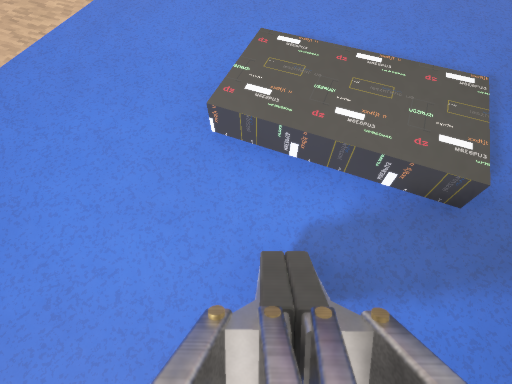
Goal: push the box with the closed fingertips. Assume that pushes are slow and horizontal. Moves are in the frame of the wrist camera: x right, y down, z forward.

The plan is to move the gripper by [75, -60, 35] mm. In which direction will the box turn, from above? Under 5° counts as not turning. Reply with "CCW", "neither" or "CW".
CCW
